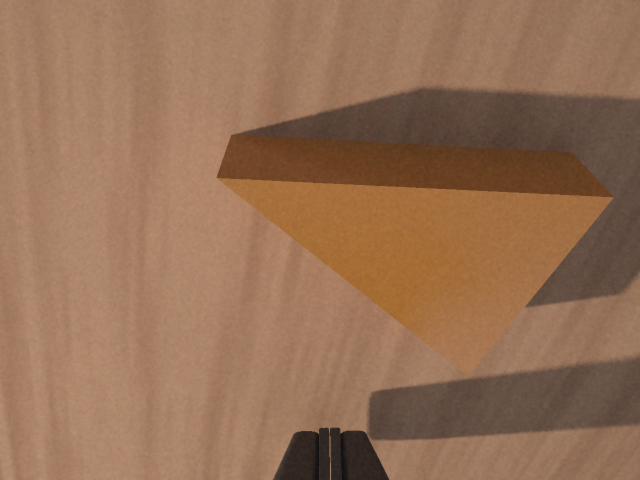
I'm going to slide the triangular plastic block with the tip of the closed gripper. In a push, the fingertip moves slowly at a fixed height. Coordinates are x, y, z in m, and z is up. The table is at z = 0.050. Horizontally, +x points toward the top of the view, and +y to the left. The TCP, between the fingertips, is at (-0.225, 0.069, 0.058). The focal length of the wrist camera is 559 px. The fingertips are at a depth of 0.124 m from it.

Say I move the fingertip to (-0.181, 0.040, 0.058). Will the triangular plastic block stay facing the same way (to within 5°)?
No
